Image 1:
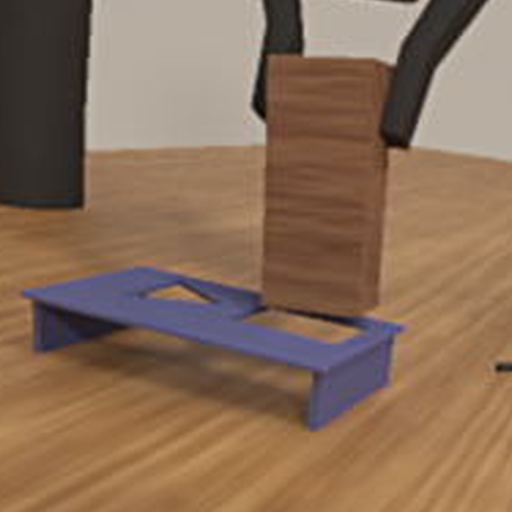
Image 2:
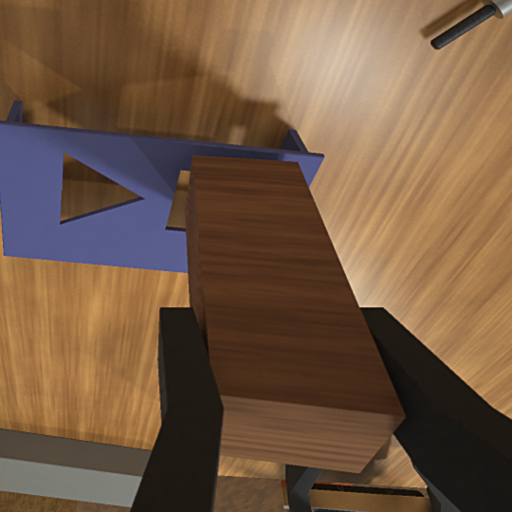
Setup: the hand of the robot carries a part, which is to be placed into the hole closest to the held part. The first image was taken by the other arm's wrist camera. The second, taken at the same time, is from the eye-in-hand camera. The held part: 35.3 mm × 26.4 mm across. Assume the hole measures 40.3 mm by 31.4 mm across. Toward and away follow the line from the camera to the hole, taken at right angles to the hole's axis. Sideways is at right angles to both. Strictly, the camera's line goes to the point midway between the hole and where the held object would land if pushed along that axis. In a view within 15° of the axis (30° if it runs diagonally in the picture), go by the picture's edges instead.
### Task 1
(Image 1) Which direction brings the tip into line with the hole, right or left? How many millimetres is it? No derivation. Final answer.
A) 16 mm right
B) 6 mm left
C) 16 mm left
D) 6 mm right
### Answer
B

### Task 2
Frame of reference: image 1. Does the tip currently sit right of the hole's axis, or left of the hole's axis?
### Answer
Right

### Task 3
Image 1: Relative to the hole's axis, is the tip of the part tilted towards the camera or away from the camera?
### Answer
Towards

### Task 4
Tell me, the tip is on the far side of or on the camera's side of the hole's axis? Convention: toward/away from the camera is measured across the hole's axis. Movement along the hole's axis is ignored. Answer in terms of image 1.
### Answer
Far side

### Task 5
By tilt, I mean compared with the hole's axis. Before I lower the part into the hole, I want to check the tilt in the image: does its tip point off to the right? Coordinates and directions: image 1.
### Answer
Yes

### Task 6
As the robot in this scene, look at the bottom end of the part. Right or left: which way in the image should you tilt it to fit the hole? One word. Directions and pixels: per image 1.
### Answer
left

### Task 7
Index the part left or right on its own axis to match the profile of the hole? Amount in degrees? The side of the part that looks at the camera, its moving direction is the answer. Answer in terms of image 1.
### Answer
6° left
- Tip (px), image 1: (320, 306)
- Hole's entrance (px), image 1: (301, 322)
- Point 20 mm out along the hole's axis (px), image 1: (307, 264)
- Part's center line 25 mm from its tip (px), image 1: (324, 234)
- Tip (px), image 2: (238, 188)
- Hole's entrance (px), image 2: (224, 206)
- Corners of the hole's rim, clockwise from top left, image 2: (180, 170), (289, 181), (262, 239), (165, 229)
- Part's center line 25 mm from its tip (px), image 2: (248, 239)
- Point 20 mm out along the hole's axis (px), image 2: (234, 247)
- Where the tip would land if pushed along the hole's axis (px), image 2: (235, 181)
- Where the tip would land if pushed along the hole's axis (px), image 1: (319, 316)

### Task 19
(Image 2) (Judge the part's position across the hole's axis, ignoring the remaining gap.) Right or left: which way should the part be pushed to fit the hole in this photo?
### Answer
It should be pushed to the left.

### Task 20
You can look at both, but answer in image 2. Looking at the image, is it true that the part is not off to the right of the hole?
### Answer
No
